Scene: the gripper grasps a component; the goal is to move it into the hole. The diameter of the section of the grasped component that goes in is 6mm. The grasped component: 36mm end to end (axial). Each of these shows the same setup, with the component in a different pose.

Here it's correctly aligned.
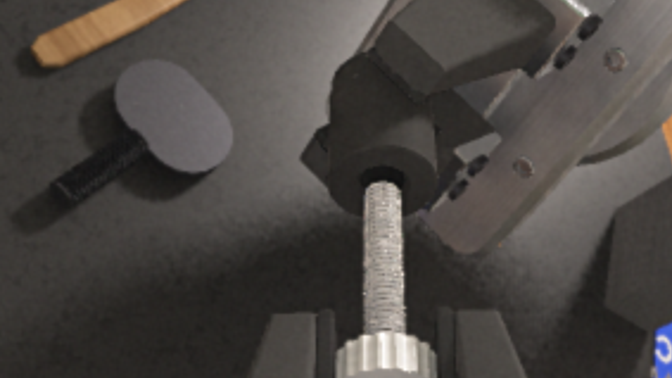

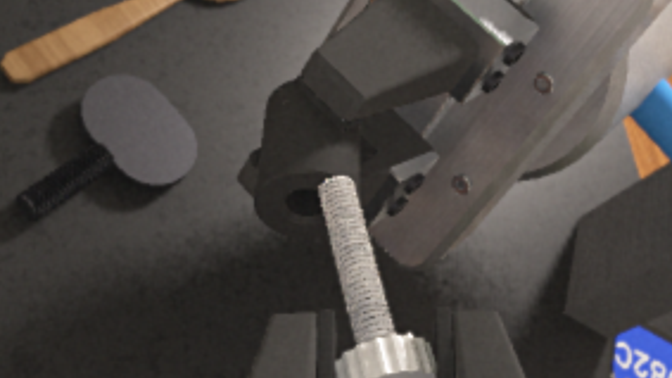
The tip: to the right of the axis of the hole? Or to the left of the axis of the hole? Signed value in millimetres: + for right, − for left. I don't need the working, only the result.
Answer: 4.8

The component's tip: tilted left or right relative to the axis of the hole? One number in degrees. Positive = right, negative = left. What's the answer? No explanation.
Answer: -13

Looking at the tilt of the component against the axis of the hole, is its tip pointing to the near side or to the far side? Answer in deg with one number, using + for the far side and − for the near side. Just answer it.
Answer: -4

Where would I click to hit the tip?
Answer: [336, 186]

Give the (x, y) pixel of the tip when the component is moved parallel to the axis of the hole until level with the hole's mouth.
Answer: [337, 160]

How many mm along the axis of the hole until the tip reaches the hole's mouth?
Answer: 5.9 mm

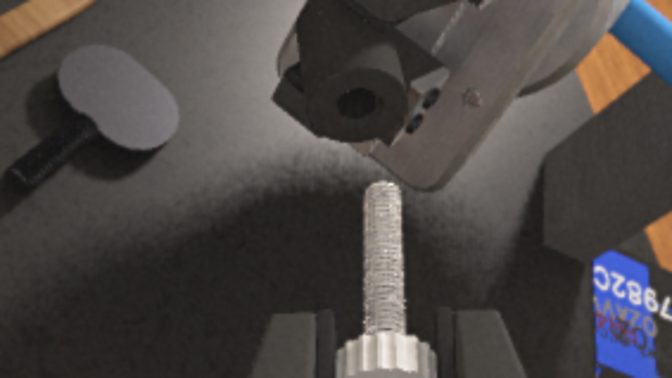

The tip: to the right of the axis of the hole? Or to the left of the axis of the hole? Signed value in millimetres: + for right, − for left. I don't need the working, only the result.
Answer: 1.4

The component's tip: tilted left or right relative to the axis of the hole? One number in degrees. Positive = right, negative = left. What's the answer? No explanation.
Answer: 8

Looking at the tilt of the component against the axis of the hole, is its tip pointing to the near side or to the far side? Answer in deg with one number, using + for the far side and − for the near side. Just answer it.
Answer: 1

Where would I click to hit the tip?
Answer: [382, 193]

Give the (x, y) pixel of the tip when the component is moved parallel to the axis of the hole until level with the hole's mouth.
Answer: [366, 111]

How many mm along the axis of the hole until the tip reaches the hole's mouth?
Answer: 19.6 mm
